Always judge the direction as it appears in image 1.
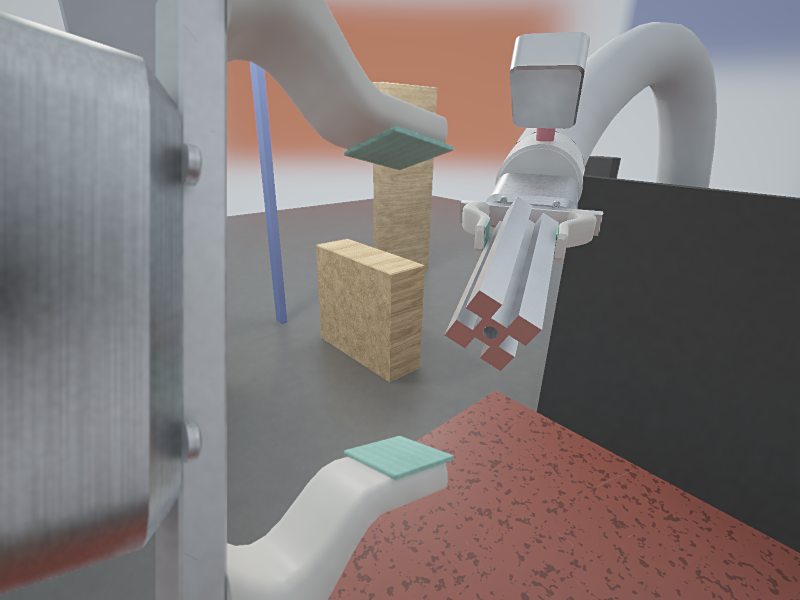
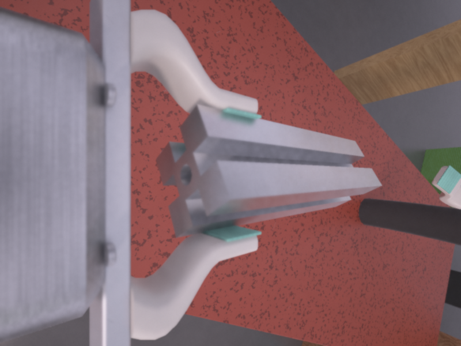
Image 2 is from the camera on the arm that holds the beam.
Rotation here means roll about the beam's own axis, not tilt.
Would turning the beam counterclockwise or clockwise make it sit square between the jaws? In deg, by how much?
counterclockwise, 29 degrees
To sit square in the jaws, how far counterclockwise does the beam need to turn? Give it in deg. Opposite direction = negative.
29
